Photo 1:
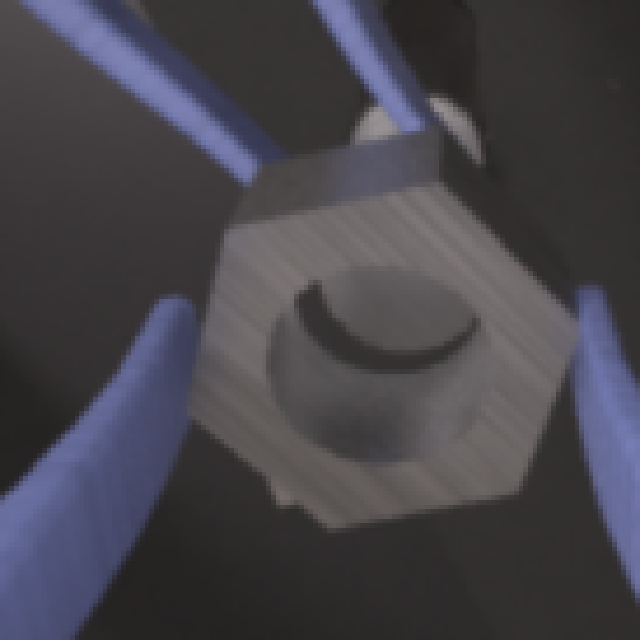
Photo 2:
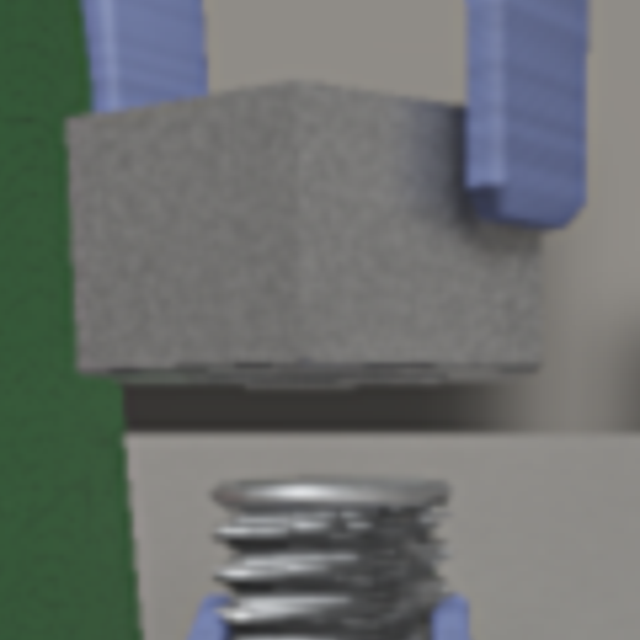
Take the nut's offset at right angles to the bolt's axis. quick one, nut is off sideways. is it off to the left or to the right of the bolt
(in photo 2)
to the left
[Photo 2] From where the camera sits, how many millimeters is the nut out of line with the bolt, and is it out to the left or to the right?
1.1 mm, to the left
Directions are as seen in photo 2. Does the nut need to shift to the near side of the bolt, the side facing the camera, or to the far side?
far
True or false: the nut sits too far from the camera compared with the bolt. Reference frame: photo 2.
False
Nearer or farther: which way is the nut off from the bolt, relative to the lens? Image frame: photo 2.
Nearer
